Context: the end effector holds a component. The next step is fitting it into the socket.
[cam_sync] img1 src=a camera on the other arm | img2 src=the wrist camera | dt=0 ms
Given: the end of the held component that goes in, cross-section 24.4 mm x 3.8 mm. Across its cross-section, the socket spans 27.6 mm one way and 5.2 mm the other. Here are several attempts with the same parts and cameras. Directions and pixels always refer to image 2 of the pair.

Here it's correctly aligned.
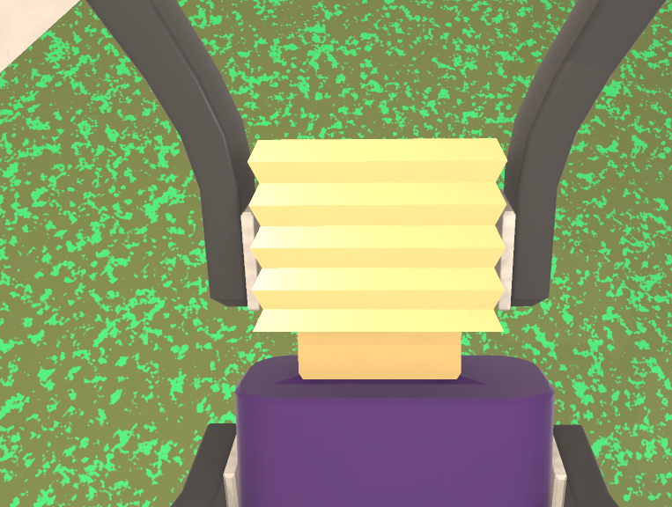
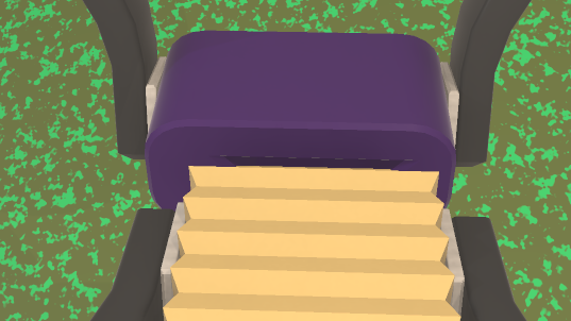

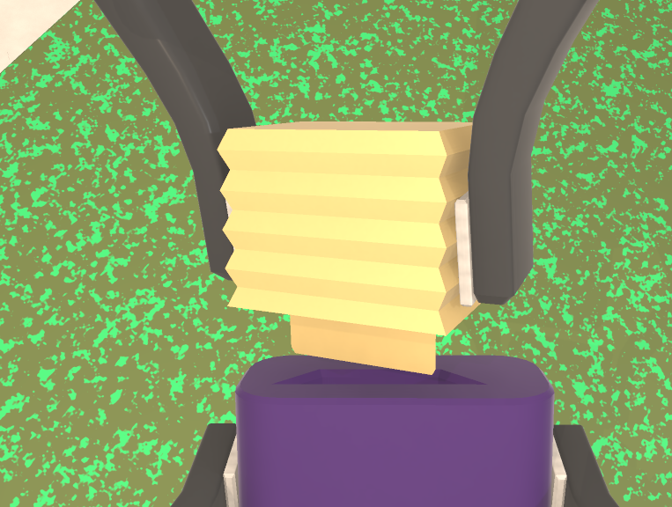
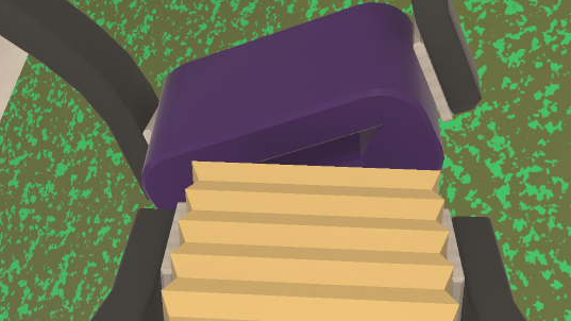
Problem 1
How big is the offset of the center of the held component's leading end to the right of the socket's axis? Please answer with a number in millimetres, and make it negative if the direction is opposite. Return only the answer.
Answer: 2.6

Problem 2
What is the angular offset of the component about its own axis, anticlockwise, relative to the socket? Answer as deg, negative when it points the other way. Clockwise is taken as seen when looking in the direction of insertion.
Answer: -23.7

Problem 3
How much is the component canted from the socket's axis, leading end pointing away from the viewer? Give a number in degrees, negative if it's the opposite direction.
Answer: 4.2

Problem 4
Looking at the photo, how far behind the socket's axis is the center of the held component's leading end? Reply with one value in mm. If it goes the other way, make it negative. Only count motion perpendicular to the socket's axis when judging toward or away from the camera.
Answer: 0.4
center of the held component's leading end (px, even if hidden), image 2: (316, 180)
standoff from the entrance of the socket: 2.3 mm

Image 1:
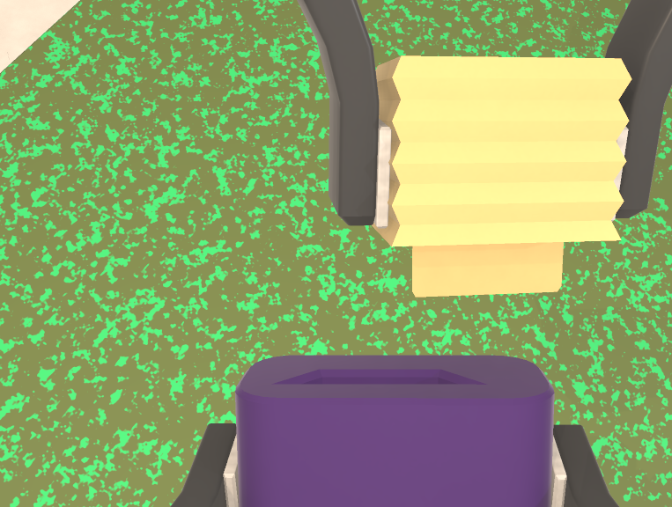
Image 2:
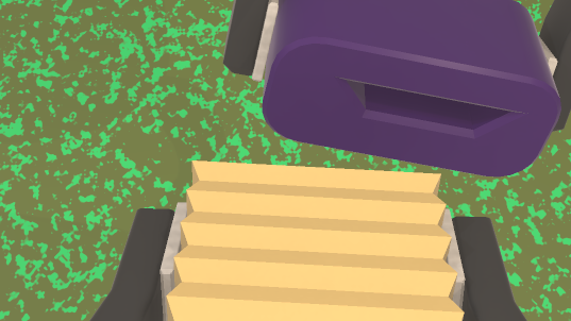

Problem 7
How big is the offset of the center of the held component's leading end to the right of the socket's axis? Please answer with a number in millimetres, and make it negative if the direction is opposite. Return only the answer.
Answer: -18.2

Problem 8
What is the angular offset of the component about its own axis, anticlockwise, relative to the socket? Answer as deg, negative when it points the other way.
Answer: 9.9

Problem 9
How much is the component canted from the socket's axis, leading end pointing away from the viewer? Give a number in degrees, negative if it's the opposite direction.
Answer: 2.3

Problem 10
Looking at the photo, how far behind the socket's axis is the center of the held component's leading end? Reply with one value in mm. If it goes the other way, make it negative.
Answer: 2.1
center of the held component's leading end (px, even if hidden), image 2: (312, 178)
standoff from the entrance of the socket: 11.6 mm

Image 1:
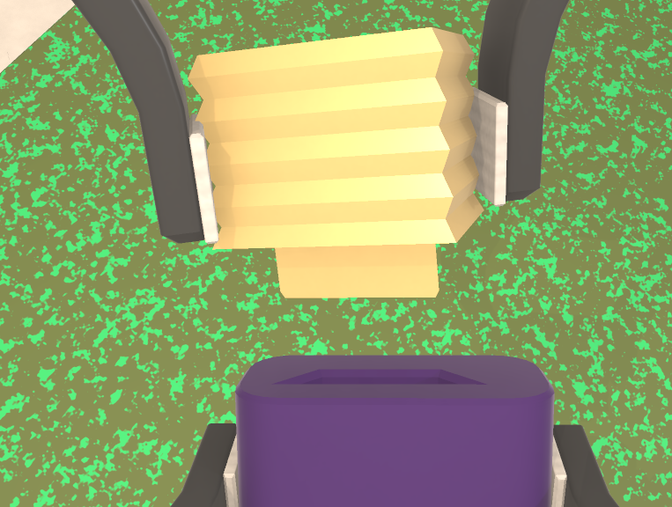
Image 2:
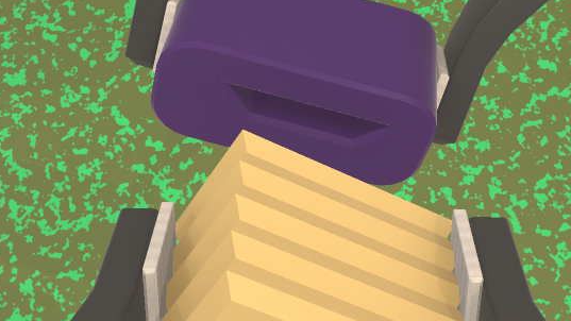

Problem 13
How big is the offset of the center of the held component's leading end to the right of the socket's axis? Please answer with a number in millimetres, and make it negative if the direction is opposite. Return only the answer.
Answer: 2.8

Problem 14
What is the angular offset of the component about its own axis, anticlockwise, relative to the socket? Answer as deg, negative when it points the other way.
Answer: -15.9

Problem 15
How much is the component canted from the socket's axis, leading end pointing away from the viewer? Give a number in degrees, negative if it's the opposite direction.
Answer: 3.4

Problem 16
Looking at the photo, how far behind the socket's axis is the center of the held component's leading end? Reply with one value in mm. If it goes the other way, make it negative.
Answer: -1.5
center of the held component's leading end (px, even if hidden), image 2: (312, 175)
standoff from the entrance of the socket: 13.3 mm
